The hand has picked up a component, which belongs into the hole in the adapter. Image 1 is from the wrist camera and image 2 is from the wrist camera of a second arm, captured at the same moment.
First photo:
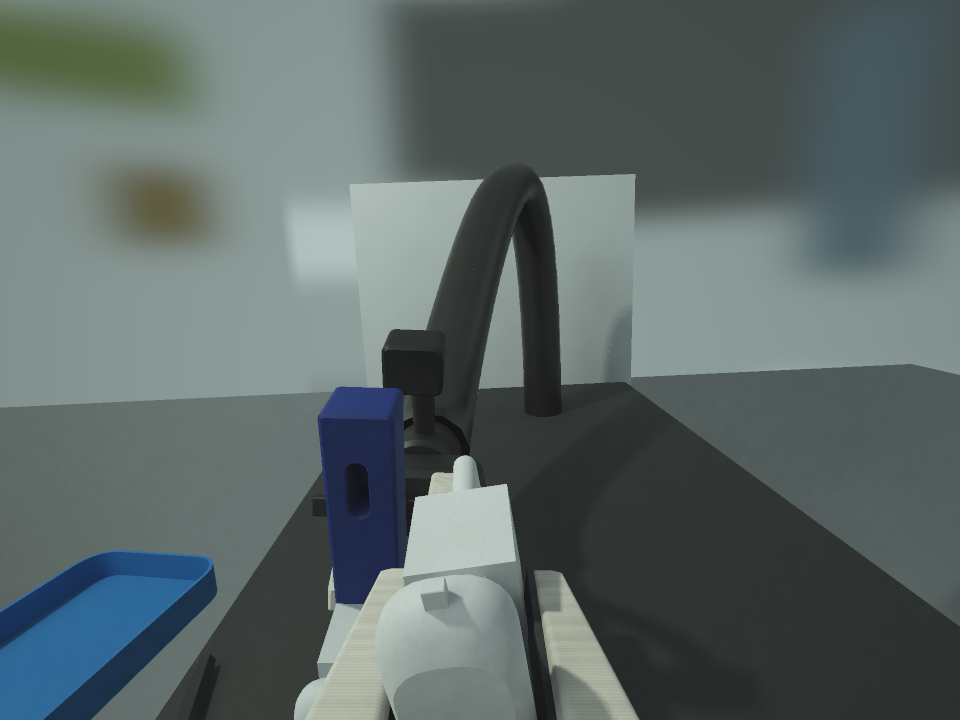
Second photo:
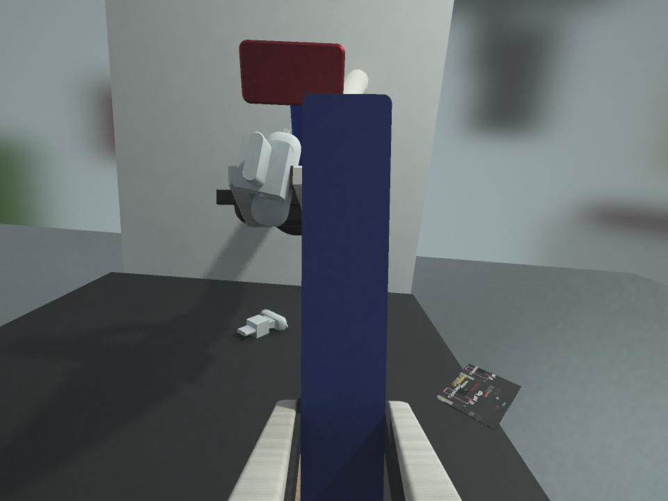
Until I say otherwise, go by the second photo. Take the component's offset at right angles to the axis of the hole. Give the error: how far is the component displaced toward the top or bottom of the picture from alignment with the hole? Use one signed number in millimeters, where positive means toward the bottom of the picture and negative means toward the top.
-17.6 mm
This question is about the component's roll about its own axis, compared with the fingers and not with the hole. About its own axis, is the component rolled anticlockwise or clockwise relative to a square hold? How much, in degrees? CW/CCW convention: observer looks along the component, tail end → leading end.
anticlockwise, 11°
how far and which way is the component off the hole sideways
30.2 mm left
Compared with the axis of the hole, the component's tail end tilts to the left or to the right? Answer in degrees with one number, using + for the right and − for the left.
-1
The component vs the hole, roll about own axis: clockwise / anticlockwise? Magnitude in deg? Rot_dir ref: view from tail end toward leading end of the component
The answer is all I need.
anticlockwise, 11°
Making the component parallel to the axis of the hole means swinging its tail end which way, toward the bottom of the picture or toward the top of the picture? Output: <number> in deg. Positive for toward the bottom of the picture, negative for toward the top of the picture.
-1
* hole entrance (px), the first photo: (357, 491)
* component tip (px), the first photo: (469, 485)
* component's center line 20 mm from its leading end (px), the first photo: (469, 551)
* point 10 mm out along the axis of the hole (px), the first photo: (348, 516)
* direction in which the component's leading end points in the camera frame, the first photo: [-0.02, -0.38, 0.92]
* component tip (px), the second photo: (252, 156)
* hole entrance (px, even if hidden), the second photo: (346, 206)
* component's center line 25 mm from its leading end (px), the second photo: (267, 170)
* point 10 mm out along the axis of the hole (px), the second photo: (345, 208)
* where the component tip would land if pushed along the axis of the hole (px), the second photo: (235, 141)
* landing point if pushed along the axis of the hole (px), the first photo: (470, 439)
